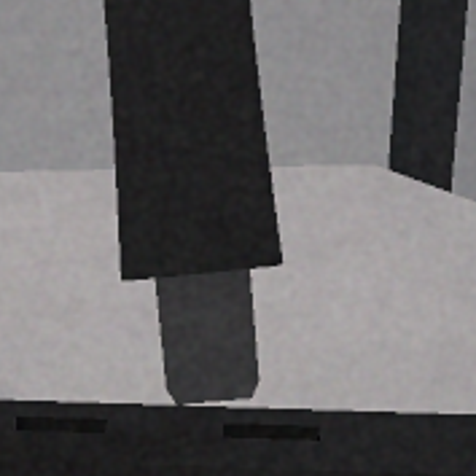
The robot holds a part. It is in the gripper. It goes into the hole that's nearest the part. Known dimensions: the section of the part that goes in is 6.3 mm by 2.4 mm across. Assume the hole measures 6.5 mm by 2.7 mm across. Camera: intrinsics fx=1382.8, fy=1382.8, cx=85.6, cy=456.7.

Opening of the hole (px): (271, 431)
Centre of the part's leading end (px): (214, 398)
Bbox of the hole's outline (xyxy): [223, 423, 320, 440]
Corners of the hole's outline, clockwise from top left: (223, 423), (318, 426), (320, 440), (223, 437)
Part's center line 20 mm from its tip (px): (186, 97)
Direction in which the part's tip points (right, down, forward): [0.11, 0.95, 0.27]
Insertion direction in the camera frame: [0.00, 0.92, 0.39]
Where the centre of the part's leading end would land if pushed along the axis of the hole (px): (213, 429)
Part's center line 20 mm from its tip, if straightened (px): (224, 98)
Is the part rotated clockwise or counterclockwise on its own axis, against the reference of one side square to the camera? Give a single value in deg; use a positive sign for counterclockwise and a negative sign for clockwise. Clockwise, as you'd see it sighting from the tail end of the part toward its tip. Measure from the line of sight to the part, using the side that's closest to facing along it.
-1.5
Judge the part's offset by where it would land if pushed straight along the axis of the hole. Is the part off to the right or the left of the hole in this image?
The left
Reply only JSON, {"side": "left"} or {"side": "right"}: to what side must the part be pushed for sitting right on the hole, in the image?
{"side": "right"}
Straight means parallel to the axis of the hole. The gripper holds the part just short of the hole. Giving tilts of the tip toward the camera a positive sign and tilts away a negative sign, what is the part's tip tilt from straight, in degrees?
+6.0°
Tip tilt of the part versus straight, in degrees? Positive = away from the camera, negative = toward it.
-6.0°
